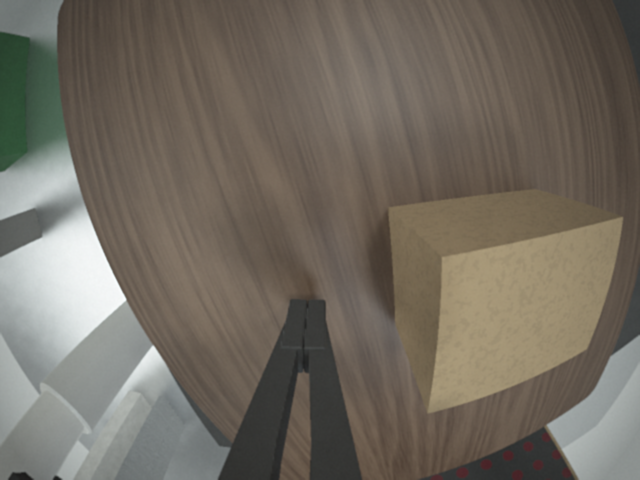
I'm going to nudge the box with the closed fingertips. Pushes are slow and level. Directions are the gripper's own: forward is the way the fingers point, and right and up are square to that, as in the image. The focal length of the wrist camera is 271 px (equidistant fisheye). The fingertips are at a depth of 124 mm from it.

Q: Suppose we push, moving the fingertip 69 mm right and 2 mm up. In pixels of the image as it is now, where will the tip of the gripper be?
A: [448, 303]

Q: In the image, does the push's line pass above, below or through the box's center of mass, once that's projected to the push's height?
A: Below it

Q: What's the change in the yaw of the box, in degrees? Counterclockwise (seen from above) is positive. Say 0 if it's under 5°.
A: 17

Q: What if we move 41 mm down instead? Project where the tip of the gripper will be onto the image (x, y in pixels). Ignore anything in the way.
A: [309, 372]

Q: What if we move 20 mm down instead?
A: [308, 343]
